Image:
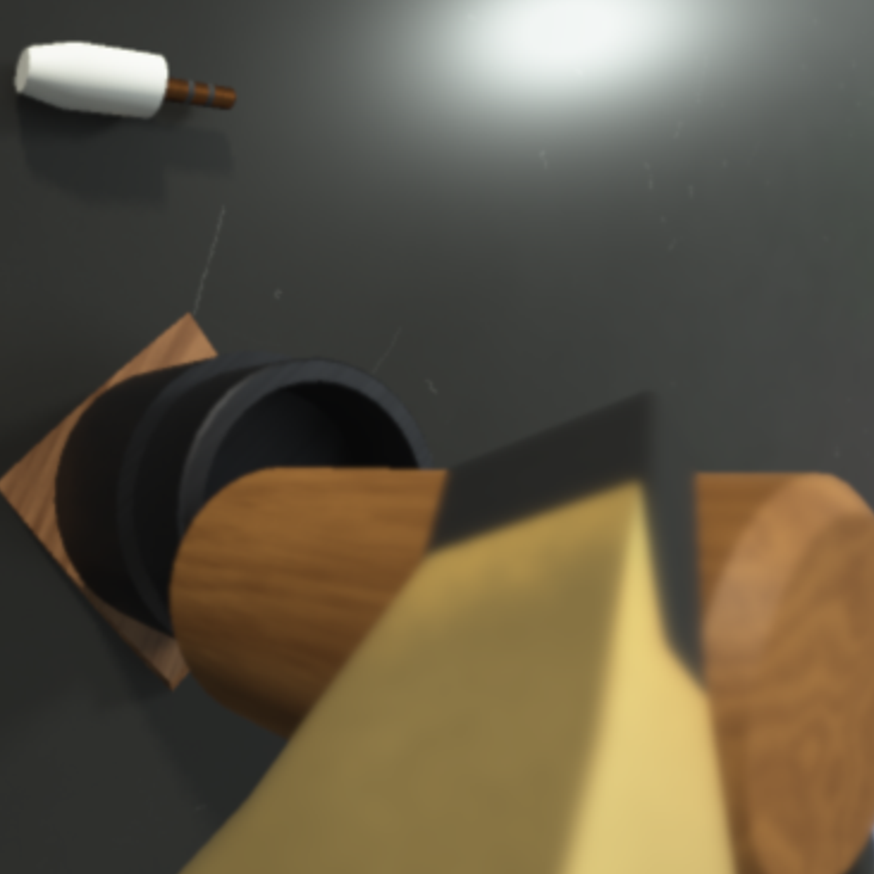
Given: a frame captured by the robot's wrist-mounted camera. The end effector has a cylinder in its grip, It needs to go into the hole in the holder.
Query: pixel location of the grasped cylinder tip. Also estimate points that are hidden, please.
[278, 594]
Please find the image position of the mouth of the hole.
[322, 514]
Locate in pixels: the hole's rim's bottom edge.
[303, 646]
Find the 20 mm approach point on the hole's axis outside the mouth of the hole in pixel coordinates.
[437, 525]
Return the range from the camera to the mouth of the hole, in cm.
9.7 cm
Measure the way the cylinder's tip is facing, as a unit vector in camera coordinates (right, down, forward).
[-0.80, 0.03, 0.61]
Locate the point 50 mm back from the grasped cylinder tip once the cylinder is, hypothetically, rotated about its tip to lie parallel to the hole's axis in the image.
[703, 687]
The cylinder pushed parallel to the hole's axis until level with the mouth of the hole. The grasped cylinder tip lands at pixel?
[259, 589]
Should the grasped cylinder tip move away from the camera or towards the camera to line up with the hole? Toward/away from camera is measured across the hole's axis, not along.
away
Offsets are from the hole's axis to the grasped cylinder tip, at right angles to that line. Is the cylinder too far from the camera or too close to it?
Too close to the camera, by 6.3 mm.
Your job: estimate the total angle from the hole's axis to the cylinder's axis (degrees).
0°
